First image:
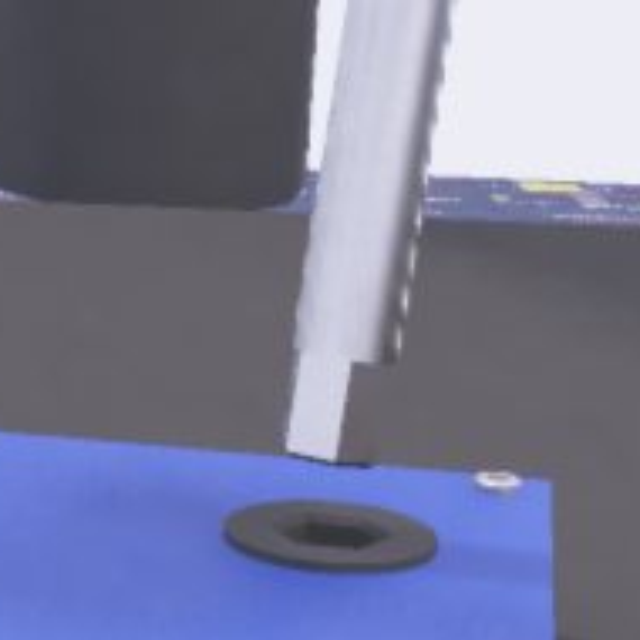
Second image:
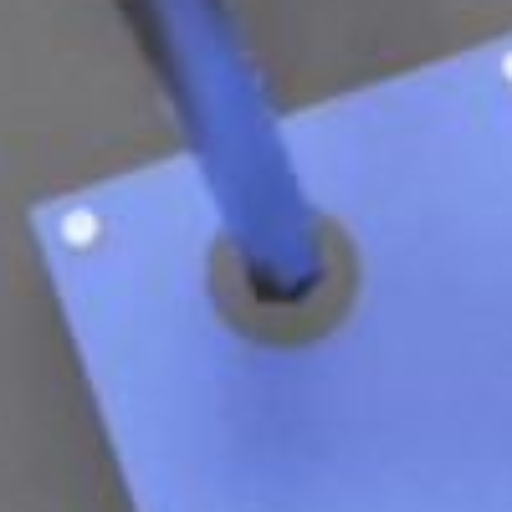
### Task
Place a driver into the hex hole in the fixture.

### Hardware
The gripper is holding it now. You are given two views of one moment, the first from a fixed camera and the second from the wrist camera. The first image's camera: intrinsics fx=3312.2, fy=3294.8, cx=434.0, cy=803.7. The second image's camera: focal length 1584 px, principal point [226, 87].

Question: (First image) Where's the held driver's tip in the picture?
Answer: [327, 459]

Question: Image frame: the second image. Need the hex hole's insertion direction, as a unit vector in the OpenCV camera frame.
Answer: [0.03, 0.48, 0.88]

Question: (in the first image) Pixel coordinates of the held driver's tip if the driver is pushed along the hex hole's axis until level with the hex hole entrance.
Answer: [321, 529]

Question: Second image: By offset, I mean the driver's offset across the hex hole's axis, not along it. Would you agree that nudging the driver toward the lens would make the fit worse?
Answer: Yes

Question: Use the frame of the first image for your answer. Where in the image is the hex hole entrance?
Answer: [331, 530]

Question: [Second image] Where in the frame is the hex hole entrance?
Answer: [282, 269]

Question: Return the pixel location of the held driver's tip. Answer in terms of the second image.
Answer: [283, 255]

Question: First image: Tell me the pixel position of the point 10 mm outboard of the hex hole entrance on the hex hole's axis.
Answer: [338, 428]

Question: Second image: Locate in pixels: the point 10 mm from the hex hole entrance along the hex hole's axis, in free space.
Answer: [282, 239]

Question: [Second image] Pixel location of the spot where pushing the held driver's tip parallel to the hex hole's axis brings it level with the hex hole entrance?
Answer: [283, 275]

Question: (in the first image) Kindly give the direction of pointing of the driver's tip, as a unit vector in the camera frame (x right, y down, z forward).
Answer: [-0.17, 0.96, 0.21]

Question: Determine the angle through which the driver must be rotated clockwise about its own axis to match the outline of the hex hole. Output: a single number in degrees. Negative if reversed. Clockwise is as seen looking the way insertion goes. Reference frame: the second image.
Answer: -20.5

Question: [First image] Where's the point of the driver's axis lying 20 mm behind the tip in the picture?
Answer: [361, 248]

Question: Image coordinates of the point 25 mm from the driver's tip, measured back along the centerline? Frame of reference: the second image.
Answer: [245, 167]

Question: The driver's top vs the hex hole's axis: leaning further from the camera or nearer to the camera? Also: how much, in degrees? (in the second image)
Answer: 0.9 degrees further

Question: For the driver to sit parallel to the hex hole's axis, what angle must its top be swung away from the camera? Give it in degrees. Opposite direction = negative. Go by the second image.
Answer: -0.9
